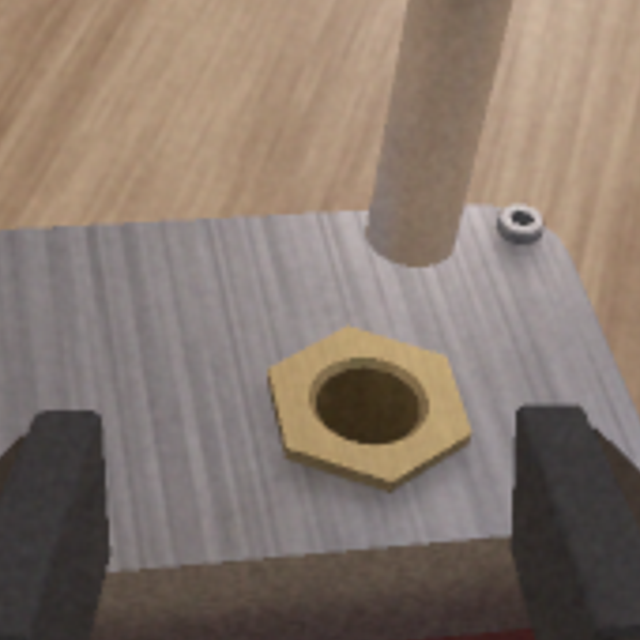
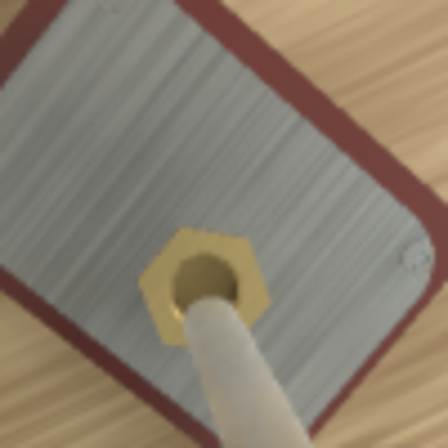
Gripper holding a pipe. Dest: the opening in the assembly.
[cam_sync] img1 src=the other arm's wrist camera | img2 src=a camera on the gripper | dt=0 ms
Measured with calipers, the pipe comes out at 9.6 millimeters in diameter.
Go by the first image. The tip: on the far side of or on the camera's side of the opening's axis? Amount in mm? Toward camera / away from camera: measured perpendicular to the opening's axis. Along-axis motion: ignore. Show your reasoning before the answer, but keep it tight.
Tip at (410, 237), opening at (369, 400)
Gap along the axis ≈ 26.5 mm
Pushed straight in, it lands at (380, 408)
Its miss has a component of 6.1 px towards the camera
Scale that way ≈ 6.09 px/mm
Offset = 6.1 / 6.09 = 1.0 mm
So: camera's side, 1.0 mm
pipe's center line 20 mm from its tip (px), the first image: (443, 78)
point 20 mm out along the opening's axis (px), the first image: (389, 274)
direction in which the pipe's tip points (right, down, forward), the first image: [-0.12, 0.67, 0.73]
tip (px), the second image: (211, 324)
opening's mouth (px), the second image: (205, 291)
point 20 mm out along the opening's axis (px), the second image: (210, 308)
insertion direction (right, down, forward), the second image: [-0.11, -0.28, 0.95]
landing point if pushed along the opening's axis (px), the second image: (204, 300)
